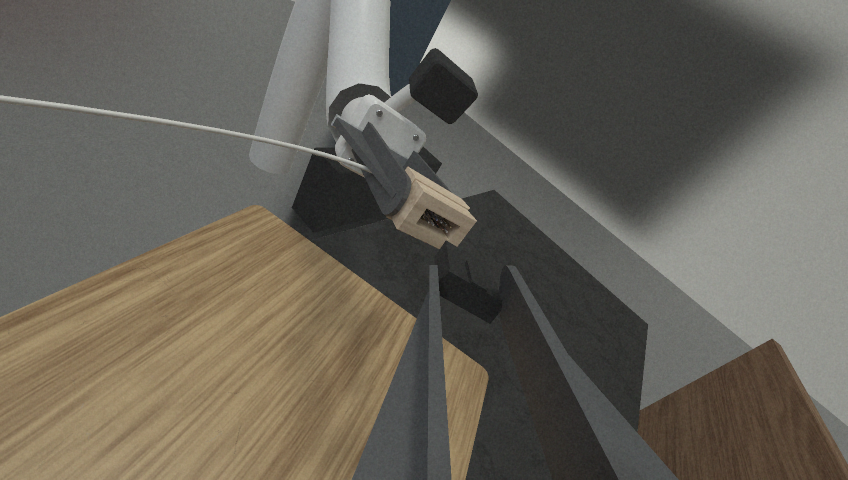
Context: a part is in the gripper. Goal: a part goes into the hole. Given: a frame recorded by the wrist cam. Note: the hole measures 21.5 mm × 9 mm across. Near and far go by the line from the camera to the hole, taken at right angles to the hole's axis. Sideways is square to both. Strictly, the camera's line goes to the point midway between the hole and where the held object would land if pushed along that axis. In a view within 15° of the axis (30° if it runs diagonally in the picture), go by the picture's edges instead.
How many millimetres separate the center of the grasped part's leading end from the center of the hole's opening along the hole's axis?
32.3 mm

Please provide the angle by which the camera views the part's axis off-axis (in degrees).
24.6

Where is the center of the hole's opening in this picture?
[438, 225]

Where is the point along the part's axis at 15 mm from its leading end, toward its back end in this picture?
[465, 277]

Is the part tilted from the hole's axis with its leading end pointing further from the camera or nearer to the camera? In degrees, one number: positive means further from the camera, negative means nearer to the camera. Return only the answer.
19.5

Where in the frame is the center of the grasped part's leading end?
[461, 261]

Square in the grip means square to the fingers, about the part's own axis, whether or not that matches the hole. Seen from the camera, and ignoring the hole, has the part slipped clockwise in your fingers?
Yes

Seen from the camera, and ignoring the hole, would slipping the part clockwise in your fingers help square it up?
No

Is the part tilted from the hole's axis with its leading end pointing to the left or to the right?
Right

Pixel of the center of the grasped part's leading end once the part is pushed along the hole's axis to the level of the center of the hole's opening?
[435, 223]
